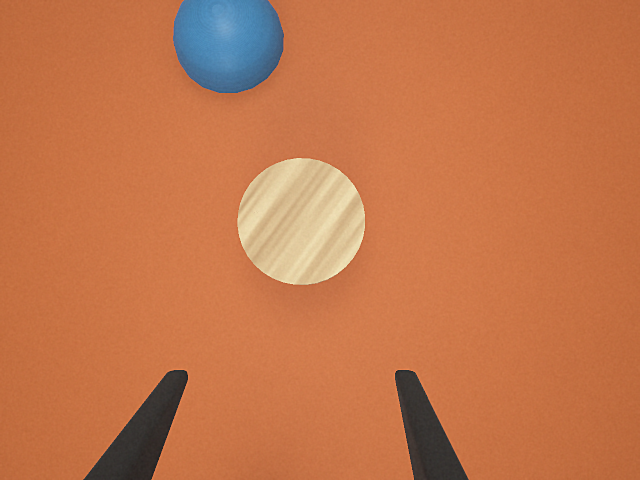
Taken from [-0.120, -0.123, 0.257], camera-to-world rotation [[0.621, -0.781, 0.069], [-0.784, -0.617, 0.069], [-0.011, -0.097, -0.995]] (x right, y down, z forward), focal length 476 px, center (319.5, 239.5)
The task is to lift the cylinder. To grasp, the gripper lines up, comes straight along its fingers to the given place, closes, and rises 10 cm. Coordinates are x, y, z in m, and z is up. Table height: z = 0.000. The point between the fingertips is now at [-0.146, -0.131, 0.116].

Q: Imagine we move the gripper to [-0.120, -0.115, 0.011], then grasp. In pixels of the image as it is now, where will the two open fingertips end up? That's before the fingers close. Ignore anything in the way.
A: [254, 278] and [371, 277]

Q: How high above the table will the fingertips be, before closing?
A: 0.011 m

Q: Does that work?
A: No

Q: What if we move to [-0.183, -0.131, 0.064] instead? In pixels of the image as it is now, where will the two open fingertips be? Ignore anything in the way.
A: [165, 426] and [318, 426]

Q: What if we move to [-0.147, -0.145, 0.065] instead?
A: [249, 376] and [401, 376]

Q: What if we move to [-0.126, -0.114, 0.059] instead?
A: [226, 284] and [372, 284]

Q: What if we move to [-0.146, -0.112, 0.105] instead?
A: [150, 330] and [341, 330]
